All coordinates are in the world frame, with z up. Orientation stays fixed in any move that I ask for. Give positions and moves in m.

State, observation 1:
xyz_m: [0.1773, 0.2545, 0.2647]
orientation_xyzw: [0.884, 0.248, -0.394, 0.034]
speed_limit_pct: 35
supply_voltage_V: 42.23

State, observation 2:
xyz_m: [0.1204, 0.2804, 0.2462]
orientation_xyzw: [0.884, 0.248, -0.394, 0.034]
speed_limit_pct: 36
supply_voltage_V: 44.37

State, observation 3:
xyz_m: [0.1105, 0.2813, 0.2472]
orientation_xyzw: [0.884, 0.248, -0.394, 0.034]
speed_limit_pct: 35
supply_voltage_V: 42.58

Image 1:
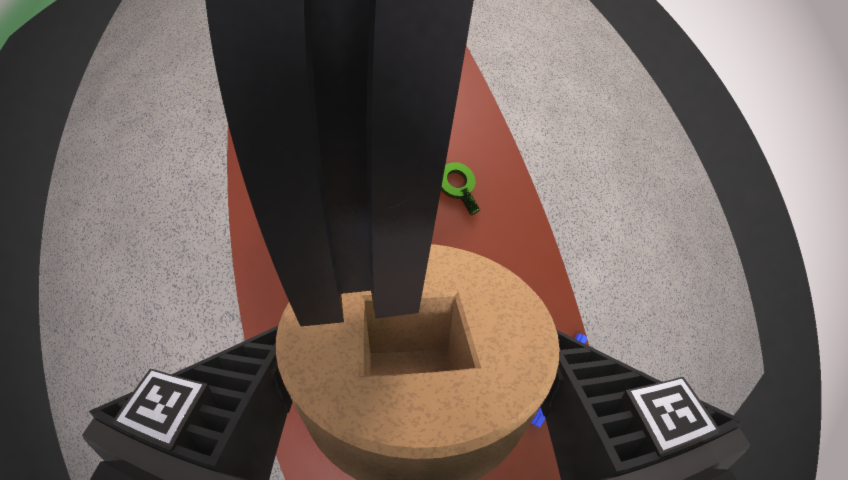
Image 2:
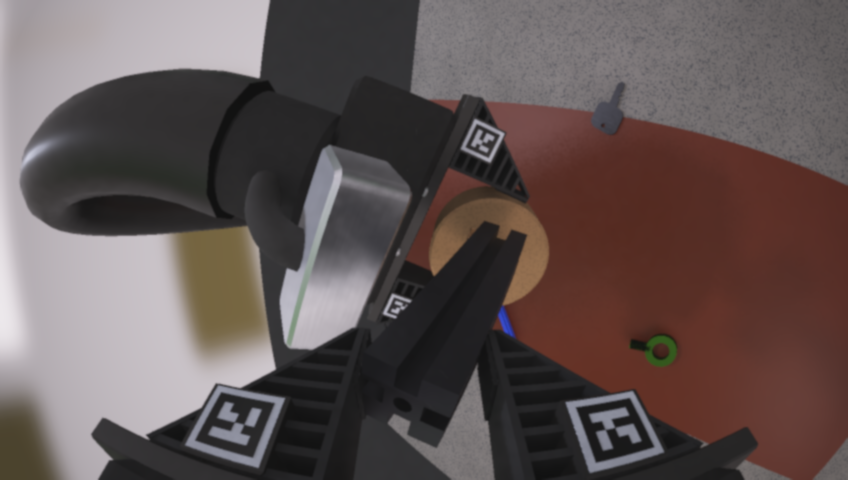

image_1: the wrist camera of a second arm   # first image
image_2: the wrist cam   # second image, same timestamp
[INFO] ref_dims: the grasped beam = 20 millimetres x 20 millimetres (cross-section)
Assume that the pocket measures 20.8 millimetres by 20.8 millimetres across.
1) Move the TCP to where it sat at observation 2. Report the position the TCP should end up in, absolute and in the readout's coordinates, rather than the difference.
[0.1204, 0.2804, 0.2462]
